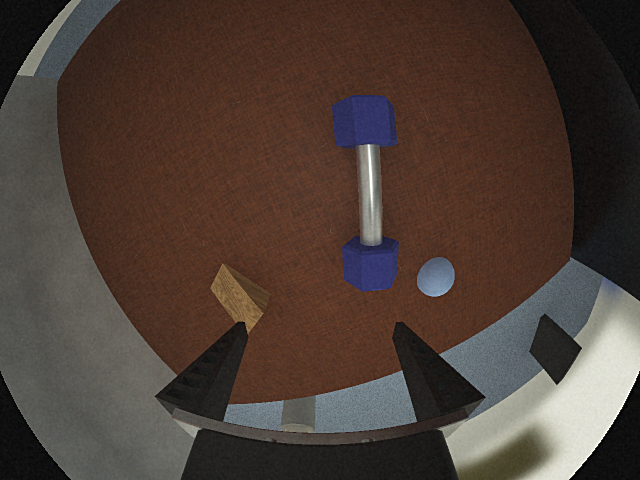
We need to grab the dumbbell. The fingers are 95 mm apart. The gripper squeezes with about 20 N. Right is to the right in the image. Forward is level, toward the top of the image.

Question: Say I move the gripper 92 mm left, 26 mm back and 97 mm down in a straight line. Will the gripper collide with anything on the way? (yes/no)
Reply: no
